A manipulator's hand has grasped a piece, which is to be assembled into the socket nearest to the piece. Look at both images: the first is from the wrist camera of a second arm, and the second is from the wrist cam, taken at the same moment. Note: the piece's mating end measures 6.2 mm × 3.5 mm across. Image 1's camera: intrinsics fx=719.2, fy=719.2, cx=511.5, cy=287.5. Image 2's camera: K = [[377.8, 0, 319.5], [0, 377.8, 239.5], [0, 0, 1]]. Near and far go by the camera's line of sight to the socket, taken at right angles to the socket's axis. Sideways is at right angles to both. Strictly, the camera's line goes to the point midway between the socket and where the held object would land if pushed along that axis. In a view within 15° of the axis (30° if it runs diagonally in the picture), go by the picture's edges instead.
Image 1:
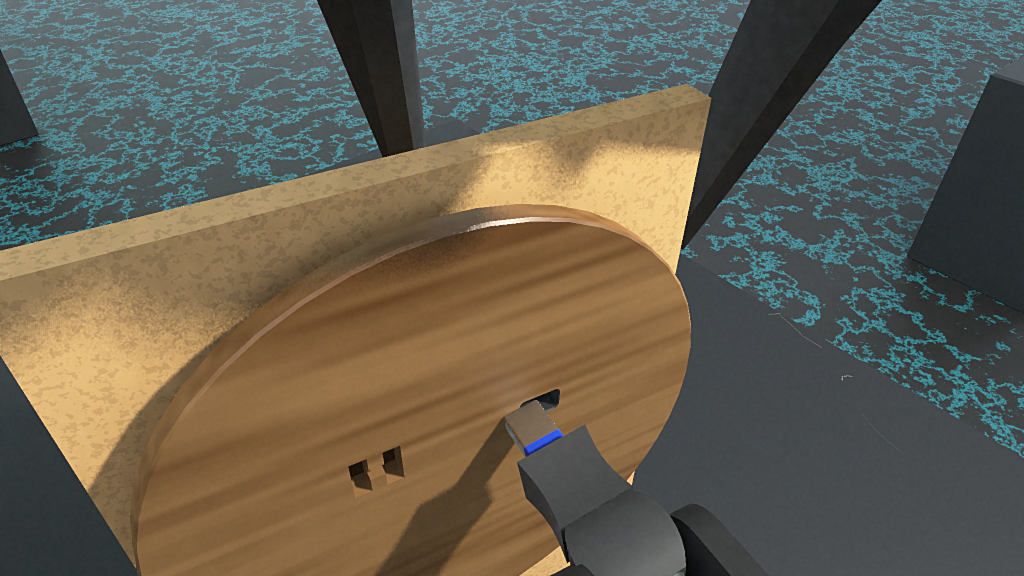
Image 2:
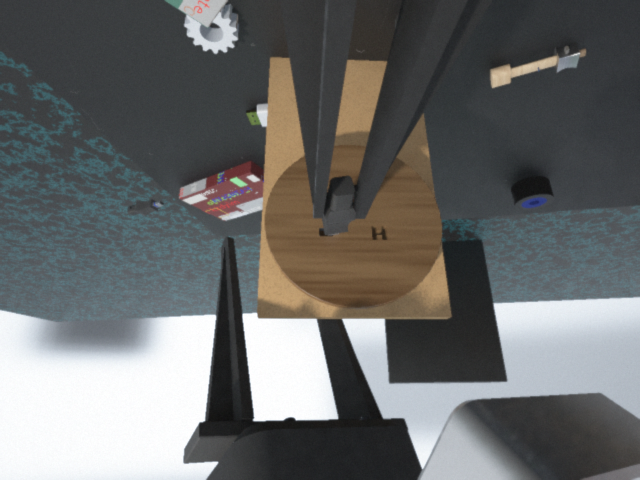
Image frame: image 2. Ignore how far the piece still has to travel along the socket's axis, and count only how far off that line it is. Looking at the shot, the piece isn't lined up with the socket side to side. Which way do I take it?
Left
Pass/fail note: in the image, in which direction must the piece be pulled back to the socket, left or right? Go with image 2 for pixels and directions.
Left
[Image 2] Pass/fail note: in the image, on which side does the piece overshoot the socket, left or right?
Right
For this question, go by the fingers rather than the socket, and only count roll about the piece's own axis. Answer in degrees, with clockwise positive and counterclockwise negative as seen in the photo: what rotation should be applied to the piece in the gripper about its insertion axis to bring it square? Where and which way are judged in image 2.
+10°
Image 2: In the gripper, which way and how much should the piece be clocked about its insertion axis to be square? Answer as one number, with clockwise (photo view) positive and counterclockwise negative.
10°
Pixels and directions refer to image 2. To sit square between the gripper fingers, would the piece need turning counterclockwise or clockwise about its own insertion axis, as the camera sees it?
Clockwise
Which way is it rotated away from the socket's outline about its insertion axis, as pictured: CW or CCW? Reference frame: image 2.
CCW
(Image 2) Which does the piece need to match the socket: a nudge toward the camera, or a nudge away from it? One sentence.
It needs a nudge toward the camera.
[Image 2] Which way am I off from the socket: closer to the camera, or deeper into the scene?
Deeper into the scene.
